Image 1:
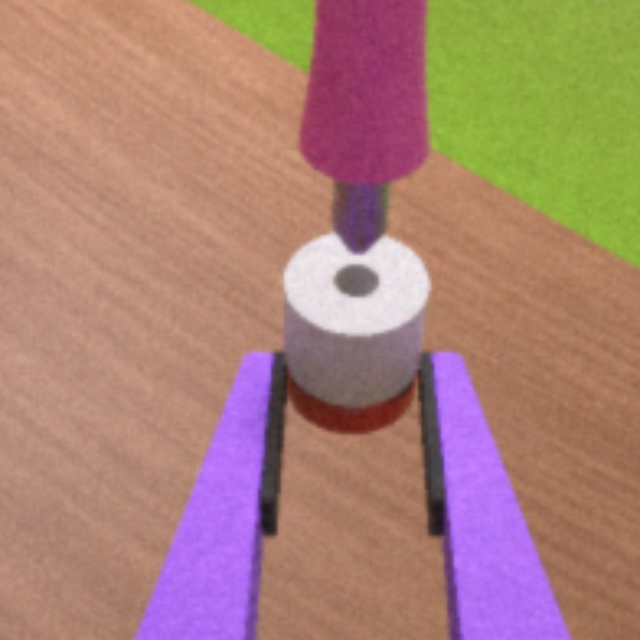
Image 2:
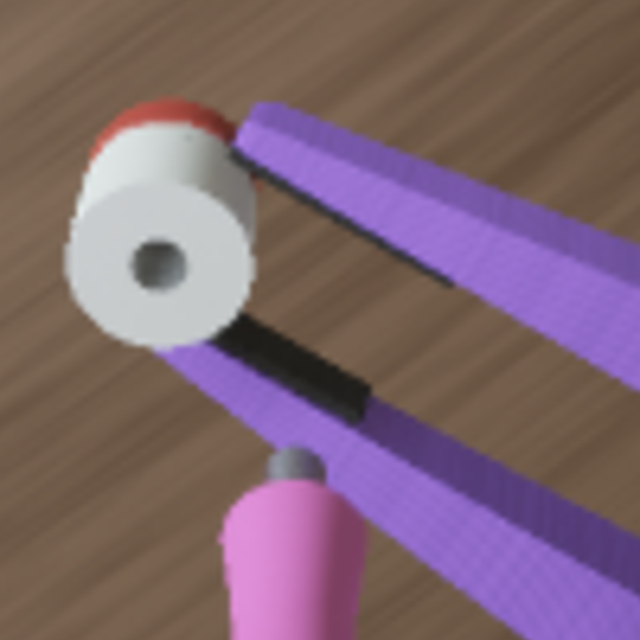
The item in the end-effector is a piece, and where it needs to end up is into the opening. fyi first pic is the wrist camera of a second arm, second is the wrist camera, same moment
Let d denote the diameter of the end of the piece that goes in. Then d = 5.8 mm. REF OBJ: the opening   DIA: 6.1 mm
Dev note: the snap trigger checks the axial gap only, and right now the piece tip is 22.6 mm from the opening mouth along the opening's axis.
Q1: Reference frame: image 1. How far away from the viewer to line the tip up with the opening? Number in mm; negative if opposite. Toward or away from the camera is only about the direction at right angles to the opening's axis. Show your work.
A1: Image 1: tip at (358, 246), opening at (356, 280)
Image 2: tip at (296, 455), opening at (159, 266)
Let g be the gap along the axis, d the offset away from image 1's camera, and s the offset to the right in image 1
s ≈ 0.0 mm
In image 1 it looks 3.6 mm out along the axis: 0.69 g + 0.72 d = 3.6
In image 2 it looks 15.4 mm across the axis (right is positive): -0.93 d + 0.37 s = 15.4
Solving: g = 22.5 mm, d = -16.6 mm
Final answer: 16.6
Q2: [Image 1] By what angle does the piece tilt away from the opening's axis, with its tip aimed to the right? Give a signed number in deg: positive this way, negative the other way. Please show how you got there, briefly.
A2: Tip at (358, 246)
20 mm back along its center line: (366, 93)
If it were straight, that would be at (366, 93)
The difference has a component of 0.0 px to the left
At about 10.7 px/mm, that's 0.0 / 10.7 = 0.0 mm
Its rear end leans asin(0.0 / 20) = 0° that way
Final answer: 0
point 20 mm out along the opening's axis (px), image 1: (362, 165)
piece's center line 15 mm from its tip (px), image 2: (295, 545)
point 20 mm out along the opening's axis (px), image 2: (144, 361)
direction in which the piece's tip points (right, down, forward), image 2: [0.00, -0.33, 0.94]
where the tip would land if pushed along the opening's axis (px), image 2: (298, 340)
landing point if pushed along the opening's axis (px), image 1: (351, 378)
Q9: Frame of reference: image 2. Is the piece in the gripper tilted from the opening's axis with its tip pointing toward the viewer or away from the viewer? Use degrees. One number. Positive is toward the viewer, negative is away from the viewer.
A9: 0
